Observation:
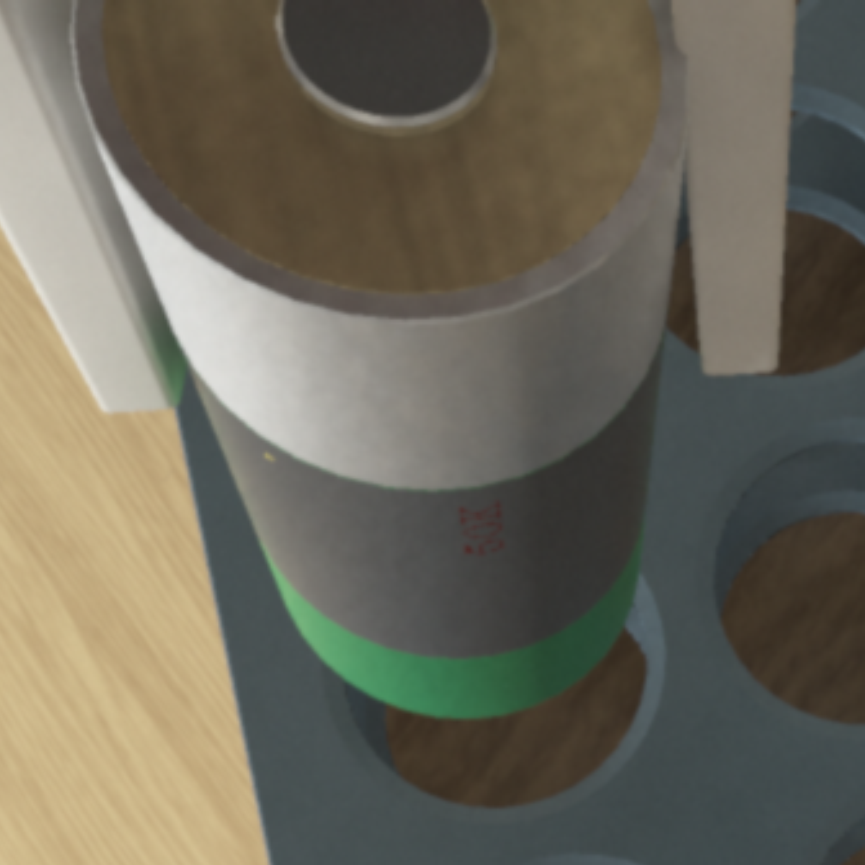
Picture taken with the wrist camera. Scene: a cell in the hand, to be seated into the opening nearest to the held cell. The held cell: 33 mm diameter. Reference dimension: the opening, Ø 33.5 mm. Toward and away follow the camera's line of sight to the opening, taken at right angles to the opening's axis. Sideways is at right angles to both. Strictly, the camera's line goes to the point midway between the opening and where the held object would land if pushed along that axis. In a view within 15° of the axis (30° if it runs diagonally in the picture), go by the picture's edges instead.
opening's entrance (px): (494, 657)
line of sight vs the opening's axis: 21 degrees
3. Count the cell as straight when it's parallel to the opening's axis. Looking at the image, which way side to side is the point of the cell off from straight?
Left
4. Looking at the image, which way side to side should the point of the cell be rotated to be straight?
Right
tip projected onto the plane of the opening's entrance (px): (508, 649)
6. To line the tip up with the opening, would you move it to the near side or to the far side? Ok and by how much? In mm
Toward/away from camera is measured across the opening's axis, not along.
near side, 0.1 mm
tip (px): (460, 550)
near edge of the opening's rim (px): (560, 790)
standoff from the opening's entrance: 26.7 mm
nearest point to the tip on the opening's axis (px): (443, 559)
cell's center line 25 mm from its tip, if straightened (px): (396, 417)
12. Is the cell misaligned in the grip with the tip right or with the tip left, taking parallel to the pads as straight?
left
